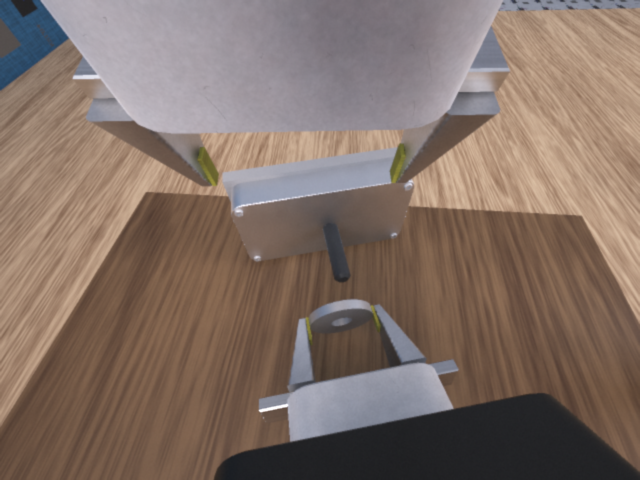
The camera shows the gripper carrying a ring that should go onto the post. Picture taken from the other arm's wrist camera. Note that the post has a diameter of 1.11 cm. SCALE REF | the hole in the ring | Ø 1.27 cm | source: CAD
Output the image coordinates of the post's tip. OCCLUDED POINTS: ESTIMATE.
[343, 279]

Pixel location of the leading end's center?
[339, 313]

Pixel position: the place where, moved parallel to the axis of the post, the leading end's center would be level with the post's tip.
[332, 283]
